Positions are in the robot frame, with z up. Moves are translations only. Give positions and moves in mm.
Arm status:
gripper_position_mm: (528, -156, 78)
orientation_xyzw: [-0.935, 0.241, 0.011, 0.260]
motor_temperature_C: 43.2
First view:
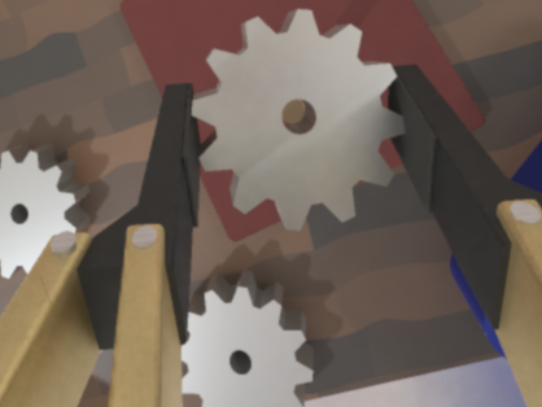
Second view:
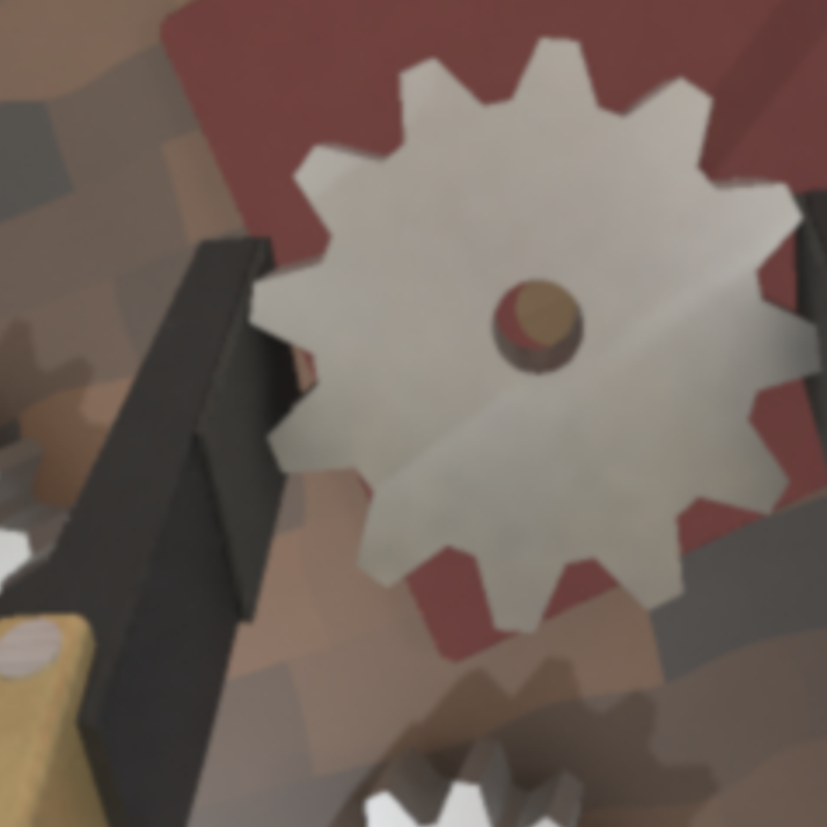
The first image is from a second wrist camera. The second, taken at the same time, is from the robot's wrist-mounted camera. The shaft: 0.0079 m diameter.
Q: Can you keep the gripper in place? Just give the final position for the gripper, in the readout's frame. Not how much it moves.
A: (528, -156, 78)
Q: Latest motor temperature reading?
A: 43.2 C
